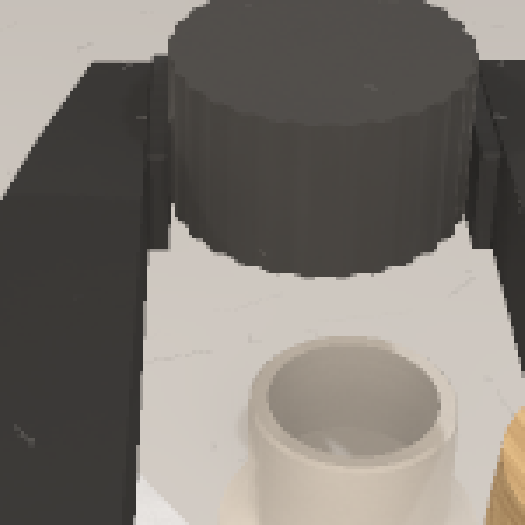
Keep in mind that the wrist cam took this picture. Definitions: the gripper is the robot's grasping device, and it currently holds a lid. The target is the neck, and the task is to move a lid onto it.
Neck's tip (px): (354, 397)
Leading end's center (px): (317, 191)
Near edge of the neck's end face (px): (352, 466)
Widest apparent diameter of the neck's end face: 201 px
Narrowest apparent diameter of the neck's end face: 130 px
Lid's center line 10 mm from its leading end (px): (320, 105)
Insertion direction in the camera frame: [0.00, 0.87, 0.50]
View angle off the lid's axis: 57 deg
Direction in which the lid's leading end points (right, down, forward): [0.00, 0.87, 0.50]
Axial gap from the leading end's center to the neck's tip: 25.1 mm
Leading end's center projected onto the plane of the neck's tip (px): (311, 385)
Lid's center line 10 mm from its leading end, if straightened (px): (320, 105)

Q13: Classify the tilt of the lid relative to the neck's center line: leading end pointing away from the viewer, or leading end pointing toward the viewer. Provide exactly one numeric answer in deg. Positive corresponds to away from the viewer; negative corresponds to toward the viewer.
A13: 0

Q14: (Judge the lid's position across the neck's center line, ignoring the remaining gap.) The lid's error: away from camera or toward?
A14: Away from the camera.
